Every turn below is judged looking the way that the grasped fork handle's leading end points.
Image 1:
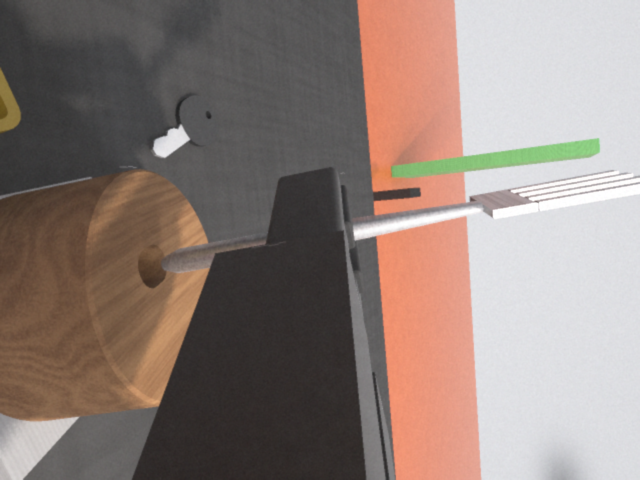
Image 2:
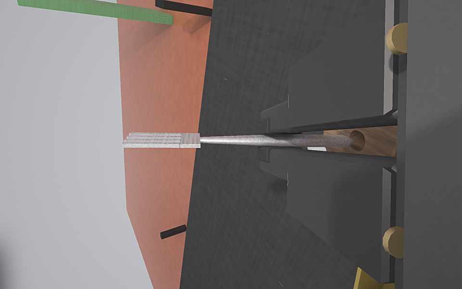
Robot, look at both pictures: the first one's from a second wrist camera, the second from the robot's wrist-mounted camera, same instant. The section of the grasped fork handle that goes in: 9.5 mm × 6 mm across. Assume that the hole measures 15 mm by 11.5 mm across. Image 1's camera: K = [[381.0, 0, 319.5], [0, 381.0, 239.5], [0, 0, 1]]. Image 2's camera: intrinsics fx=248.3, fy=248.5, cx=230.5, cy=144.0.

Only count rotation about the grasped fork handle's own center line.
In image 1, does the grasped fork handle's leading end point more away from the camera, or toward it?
away
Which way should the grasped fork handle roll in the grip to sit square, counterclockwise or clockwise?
counterclockwise
